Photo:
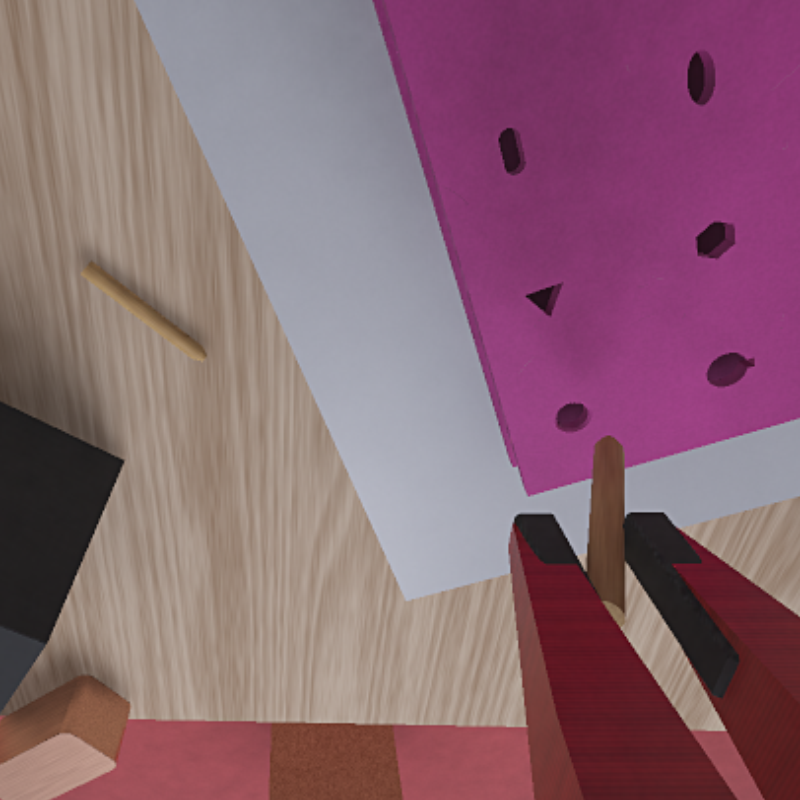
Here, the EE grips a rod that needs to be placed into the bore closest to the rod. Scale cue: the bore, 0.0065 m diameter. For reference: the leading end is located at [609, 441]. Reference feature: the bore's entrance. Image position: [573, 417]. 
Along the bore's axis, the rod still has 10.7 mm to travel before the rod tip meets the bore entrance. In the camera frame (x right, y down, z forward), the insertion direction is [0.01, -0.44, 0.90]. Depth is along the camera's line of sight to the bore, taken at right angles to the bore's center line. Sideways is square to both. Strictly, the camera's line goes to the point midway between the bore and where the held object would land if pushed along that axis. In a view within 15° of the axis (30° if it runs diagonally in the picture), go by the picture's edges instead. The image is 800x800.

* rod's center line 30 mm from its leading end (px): [605, 551]
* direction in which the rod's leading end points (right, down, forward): [0.45, -0.39, 0.80]
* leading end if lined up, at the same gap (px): [597, 449]
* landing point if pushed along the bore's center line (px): [583, 409]
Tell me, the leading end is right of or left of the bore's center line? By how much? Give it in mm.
right, 2.5 mm
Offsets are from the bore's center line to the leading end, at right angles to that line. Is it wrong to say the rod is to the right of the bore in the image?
No
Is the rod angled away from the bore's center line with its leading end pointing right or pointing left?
right
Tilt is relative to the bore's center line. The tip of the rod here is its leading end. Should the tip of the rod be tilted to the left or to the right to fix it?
The tip should be tilted to the left.
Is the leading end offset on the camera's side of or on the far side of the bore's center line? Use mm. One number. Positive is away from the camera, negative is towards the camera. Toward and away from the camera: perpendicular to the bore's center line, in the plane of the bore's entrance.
-0.2
